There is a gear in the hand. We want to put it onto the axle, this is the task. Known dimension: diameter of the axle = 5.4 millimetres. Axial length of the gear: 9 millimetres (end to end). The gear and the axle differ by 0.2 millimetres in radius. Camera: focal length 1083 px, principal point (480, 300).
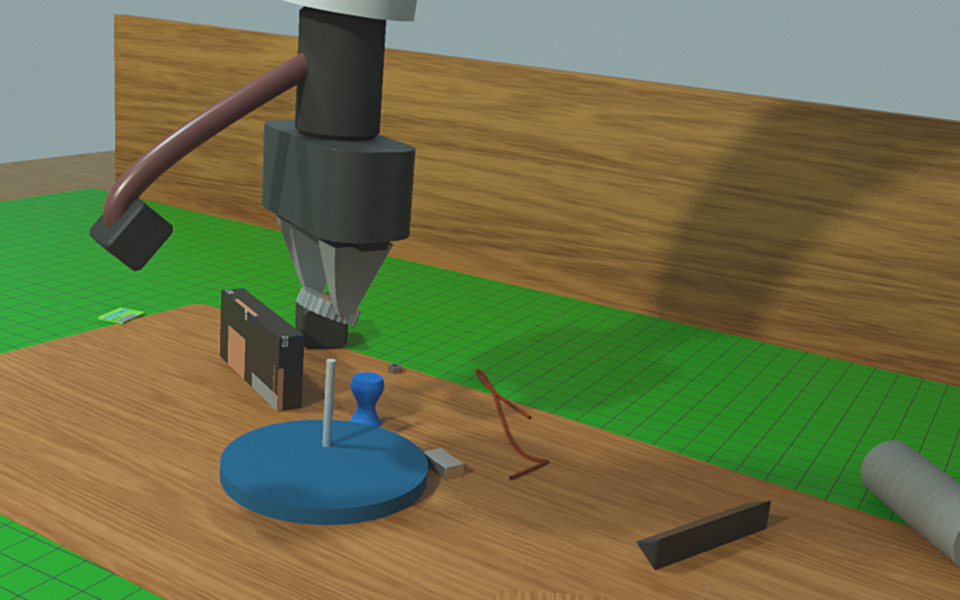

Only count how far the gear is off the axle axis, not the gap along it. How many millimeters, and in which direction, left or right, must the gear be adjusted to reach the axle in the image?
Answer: 4 mm, right
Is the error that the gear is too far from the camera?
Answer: No
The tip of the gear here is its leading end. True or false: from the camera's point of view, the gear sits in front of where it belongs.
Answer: True
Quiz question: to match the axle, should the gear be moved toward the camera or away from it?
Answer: Away from it
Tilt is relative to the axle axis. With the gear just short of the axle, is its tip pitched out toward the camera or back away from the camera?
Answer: Out toward the camera
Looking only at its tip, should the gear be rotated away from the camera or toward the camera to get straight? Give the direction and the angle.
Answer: Away from the camera, 10°
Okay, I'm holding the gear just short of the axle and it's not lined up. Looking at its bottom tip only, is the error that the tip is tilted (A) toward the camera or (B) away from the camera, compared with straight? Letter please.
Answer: A
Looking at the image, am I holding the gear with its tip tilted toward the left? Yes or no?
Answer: Yes
